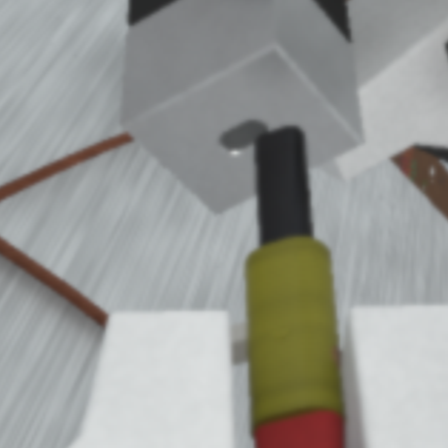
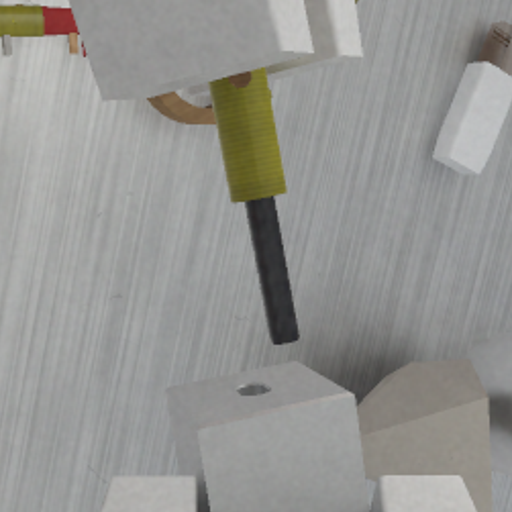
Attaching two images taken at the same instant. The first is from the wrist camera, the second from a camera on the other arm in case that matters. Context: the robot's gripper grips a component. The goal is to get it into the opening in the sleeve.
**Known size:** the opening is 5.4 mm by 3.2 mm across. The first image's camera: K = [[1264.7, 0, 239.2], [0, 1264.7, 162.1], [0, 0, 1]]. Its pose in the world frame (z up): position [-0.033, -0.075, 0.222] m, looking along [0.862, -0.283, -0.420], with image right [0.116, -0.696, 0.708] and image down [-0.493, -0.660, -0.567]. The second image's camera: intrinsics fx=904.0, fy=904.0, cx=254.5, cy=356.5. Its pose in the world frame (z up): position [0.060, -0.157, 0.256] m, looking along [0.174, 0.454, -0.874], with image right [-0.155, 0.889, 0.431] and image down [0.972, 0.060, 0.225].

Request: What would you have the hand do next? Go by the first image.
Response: Swing the component's tail end 2 deg toward the viewer, pivoting on its tip. Twist it 10 deg anticlockwise, as seen from its tail end. Move the component 4 mm to the left and 6 mm away from the viewer. Then guide it straight in.
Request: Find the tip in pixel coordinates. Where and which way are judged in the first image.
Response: (279, 138)
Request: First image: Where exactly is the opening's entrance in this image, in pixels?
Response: (243, 137)
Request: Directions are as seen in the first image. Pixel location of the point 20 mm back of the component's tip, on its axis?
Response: (290, 306)
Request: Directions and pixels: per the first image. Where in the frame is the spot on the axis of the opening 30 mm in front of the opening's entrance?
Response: (251, 377)
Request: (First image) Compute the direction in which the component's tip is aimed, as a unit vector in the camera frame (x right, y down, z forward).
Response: [-0.03, -0.74, 0.67]
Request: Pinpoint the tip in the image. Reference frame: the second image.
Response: (284, 339)
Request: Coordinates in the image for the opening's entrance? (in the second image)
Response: (252, 389)
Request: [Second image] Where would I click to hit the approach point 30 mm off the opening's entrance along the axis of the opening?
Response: (211, 115)
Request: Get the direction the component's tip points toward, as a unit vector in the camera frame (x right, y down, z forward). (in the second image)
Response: [0.18, 0.96, 0.20]
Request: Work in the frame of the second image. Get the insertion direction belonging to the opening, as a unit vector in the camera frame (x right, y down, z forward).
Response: [0.14, 0.97, 0.21]
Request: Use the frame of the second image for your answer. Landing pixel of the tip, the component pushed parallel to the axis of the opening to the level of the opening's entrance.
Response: (292, 395)
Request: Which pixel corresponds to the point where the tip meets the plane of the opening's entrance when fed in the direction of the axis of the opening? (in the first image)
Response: (277, 95)
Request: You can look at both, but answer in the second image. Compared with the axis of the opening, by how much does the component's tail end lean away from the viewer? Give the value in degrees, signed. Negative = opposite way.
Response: 0
